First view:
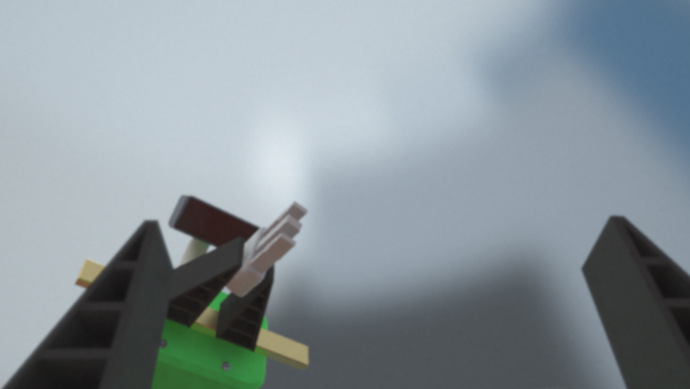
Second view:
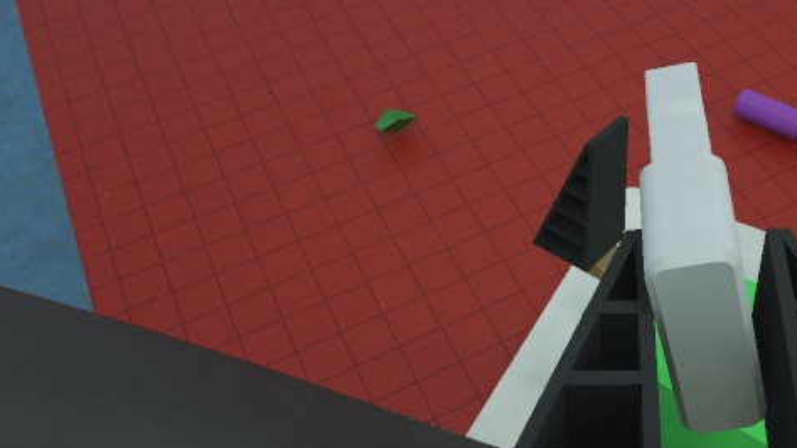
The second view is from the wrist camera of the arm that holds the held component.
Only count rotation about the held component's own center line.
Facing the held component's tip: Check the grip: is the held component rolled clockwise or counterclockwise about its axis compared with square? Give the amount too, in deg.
Clockwise, 12°
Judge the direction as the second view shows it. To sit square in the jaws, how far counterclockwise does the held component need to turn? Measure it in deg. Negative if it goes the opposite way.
-12
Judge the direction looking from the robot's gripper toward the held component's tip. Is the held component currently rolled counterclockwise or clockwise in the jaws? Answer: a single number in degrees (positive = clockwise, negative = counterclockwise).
-12
